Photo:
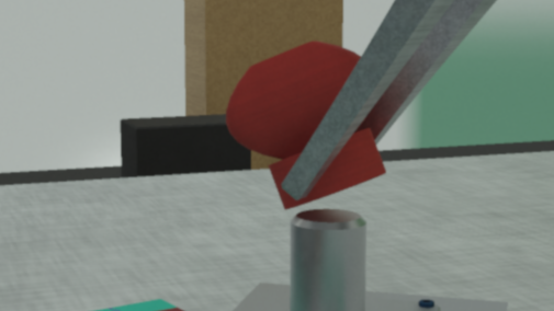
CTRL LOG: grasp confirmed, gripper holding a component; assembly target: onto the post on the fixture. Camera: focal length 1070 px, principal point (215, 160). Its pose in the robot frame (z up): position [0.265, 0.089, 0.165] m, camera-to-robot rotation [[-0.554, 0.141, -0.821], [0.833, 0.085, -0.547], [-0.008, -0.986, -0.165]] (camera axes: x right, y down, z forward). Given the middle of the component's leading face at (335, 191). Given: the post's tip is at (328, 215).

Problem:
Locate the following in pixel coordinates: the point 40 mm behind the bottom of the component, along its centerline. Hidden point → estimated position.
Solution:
(293, 79)
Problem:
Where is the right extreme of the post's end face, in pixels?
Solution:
(360, 216)
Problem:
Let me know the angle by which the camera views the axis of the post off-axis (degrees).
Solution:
78°
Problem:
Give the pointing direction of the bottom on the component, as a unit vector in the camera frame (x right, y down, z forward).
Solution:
[0.35, 0.94, -0.04]
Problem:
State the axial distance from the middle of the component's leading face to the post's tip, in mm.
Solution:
7.0 mm
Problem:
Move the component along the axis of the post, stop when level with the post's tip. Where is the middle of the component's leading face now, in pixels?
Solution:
(335, 211)
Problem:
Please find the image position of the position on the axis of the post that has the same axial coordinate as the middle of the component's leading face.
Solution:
(328, 194)
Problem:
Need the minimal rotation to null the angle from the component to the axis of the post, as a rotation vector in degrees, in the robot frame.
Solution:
[-23, -2, 0]
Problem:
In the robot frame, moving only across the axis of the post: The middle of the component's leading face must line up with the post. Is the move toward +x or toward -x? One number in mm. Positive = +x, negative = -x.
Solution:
6.2
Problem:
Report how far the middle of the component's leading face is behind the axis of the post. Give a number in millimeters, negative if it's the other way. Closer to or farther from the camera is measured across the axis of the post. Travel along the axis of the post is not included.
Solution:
5.9
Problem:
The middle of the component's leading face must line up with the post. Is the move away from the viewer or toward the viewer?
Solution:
toward
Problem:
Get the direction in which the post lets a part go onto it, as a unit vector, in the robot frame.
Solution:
[0.00, 0.00, -1.00]
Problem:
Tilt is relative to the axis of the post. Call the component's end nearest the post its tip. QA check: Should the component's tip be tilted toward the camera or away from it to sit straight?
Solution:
The tip should be tilted 9° away from the camera.
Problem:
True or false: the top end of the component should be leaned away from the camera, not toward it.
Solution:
False
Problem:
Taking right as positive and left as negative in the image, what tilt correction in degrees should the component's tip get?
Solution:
-21°
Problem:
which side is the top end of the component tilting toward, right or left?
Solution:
left
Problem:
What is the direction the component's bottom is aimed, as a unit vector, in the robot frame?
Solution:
[-0.03, 0.39, -0.92]
